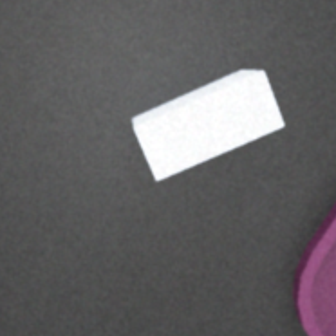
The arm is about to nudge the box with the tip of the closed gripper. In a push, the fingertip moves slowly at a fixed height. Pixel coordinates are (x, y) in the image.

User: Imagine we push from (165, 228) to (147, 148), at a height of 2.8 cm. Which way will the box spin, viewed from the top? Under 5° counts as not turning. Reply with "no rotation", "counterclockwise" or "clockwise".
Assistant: clockwise
